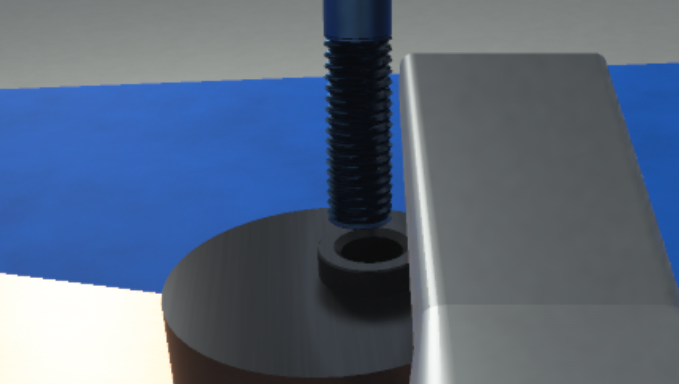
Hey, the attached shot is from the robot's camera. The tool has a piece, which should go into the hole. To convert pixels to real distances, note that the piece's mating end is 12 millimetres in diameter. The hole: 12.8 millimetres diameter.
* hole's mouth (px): x=371, y=244
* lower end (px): x=360, y=218
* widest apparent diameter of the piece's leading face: 63 px
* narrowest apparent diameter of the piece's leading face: 23 px
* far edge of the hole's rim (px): x=371, y=230
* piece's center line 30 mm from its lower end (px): x=358, y=55
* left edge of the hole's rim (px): x=340, y=246
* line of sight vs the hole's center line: 62.5°
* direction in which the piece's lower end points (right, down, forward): [0.02, 0.94, 0.35]
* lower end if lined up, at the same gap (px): x=368, y=179
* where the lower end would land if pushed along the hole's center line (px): x=363, y=288
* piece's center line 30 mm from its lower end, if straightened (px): x=352, y=59

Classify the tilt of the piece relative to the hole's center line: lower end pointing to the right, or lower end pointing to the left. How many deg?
left, 1.9°

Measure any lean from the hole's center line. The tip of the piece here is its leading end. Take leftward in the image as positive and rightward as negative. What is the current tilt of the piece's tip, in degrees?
1.9°

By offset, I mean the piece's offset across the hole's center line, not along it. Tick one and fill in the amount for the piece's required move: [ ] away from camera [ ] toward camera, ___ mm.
Away from camera, 17.5 mm

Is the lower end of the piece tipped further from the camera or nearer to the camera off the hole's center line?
nearer

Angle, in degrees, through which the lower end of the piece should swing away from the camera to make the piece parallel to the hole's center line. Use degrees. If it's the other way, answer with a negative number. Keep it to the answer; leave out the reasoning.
5.0
